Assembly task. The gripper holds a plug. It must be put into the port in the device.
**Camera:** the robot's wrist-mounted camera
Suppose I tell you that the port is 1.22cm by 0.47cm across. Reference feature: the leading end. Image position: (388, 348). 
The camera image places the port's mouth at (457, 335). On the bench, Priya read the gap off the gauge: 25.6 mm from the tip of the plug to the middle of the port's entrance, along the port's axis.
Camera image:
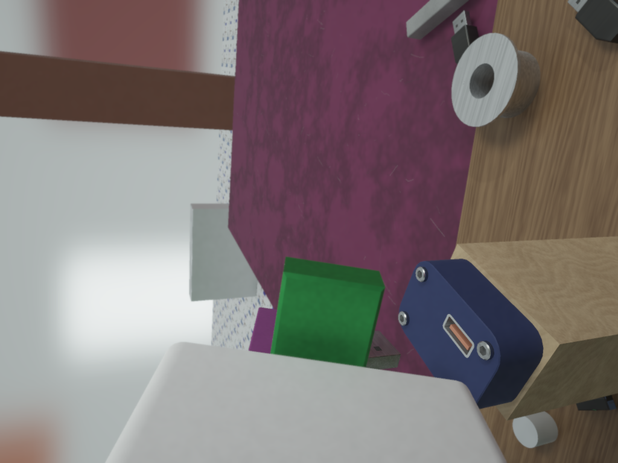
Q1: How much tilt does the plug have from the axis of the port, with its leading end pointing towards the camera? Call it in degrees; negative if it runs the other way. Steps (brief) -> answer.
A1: If it were straight, the plug would be seen about 60° from end-on
It's seen about 57° from end-on
Its rear end leans 60 - 57 = 3° nearer to the camera, so its leading end points further from the camera
So: -3
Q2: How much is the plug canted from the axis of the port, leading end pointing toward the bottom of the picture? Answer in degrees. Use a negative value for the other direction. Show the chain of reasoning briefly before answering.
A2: Leading end at (388, 348)
10 mm back along its center line: (358, 351)
If it were straight, that would be at (357, 352)
The difference has a component of 1.5 px toward the top of the picture
At about 3.74 px/mm, that's 1.5 / 3.74 = 0.4 mm
Its rear end leans asin(0.4 / 10) = 2° that way, so its leading end points toward the bottom of the picture
So: 2
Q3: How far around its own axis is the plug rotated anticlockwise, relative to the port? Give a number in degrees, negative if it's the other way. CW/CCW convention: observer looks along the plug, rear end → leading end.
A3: 13
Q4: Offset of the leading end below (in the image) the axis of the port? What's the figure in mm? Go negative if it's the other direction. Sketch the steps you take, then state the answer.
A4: Leading end at (388, 348), port at (457, 335)
Gap along the axis ≈ 25.6 mm
Pushed straight in, it lands at (459, 337)
Its miss has a component of 2.8 px toward the bottom of the picture
Scale that way ≈ 3.37 px/mm
Offset = 2.8 / 3.37 = 0.8 mm
So: 0.8
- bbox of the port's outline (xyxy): [444, 315, 472, 355]
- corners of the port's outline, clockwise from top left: (449, 315), (472, 344), (466, 355), (444, 326)
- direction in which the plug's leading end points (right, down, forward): [0.92, 0.02, 0.40]
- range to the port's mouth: 14.6 cm
